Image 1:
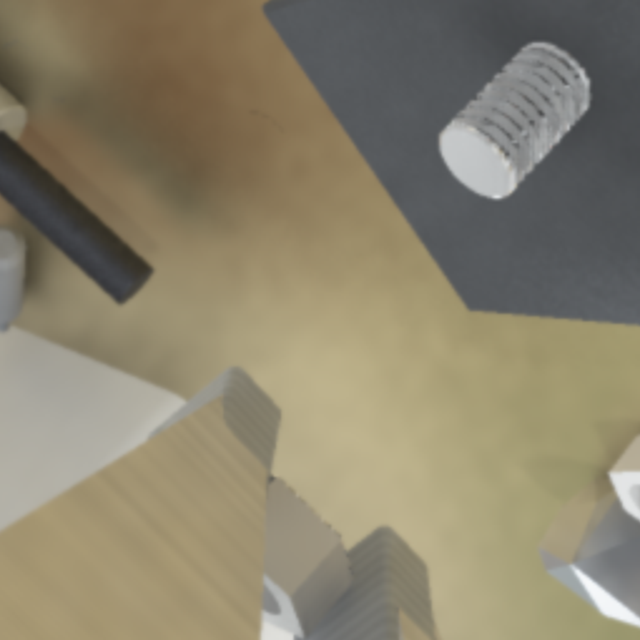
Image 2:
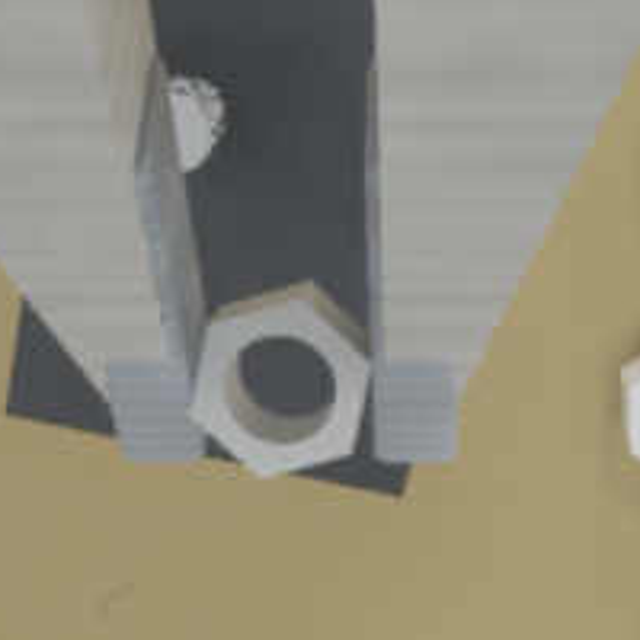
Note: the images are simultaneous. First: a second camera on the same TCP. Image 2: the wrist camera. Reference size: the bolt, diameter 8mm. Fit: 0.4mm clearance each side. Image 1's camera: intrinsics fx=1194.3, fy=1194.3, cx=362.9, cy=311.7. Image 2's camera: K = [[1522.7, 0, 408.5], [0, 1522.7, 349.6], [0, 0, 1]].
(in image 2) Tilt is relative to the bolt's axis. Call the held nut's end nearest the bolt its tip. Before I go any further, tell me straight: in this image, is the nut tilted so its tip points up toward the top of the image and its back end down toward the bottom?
No
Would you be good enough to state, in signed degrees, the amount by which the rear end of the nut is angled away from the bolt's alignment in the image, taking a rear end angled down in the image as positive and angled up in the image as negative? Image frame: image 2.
-3.7°
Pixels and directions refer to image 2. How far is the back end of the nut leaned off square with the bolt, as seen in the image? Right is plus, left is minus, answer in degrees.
-3.0°
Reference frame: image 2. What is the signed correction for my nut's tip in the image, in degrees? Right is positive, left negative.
-3.0°
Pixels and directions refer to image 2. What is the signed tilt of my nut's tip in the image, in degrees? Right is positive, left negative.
3.0°
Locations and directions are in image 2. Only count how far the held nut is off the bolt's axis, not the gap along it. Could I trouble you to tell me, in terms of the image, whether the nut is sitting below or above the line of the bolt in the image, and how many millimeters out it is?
Below, 13.6 mm
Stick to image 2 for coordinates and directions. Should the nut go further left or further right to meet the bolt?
left
